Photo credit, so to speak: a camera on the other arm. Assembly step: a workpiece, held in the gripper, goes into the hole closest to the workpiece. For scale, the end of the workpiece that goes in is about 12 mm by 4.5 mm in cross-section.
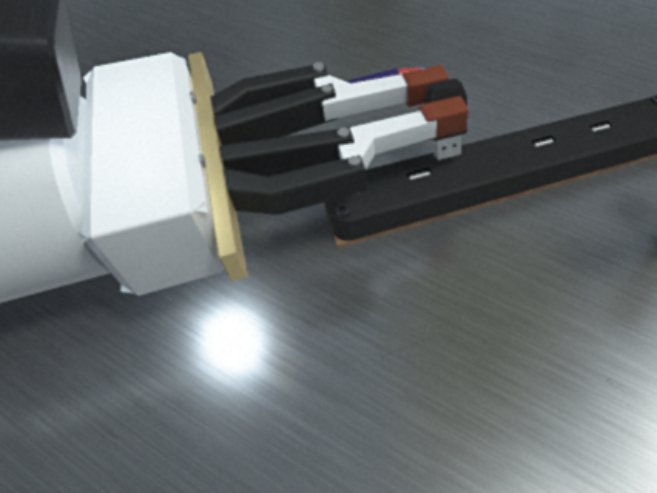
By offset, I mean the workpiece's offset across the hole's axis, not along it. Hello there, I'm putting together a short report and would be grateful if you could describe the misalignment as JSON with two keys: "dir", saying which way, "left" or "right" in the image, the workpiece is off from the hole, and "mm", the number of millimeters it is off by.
{"dir": "right", "mm": 13.2}

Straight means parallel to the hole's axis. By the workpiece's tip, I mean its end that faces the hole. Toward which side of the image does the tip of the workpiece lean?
Right

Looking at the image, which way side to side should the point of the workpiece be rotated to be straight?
Left

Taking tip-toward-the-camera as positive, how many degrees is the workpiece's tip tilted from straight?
9 degrees

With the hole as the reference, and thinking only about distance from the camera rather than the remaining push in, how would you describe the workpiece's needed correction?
Closer to the camera

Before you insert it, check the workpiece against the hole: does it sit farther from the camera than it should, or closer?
Farther
